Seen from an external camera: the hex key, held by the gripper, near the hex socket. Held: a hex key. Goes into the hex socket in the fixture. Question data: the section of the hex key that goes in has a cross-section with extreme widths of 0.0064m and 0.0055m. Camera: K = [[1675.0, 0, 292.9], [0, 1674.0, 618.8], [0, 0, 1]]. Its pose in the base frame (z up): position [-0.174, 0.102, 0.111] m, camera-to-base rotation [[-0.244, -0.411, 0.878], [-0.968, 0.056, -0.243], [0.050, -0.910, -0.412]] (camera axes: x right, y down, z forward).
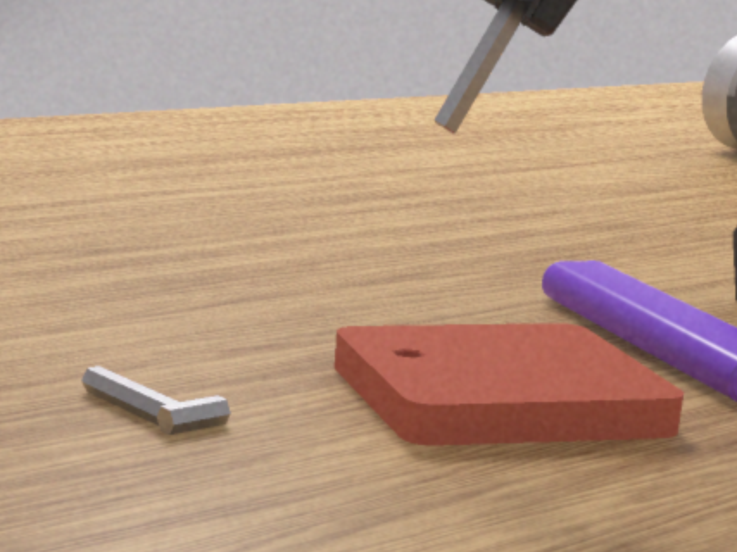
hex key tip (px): [443, 128]
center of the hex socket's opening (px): [408, 353]
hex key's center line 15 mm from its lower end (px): [480, 65]
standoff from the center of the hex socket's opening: 50.5 mm
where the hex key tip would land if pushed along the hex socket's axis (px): [424, 352]
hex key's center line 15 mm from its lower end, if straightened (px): [450, 56]
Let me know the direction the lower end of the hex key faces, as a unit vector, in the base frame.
[0.01, 0.47, -0.88]
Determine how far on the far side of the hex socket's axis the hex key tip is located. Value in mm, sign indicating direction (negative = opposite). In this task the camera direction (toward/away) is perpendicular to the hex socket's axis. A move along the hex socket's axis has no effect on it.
1.5
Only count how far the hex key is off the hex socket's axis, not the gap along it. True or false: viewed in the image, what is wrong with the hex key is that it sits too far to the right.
True
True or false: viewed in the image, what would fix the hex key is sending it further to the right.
False
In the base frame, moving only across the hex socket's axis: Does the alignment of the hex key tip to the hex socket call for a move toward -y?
no
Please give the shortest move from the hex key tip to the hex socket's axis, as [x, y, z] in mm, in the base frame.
[-0.2, 4.0, 0.0]
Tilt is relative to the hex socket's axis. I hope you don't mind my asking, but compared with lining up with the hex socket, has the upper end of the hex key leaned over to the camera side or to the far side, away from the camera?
Far side
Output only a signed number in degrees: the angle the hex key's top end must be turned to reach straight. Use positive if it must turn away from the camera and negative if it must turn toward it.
-9.5
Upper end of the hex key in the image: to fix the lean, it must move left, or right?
left
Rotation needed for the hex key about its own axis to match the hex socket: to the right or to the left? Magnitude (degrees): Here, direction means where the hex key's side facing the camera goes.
Unclear from this view: somewhere between 3.0° right and 31.0° right. A closer look or another angle would help.
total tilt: 28.2°
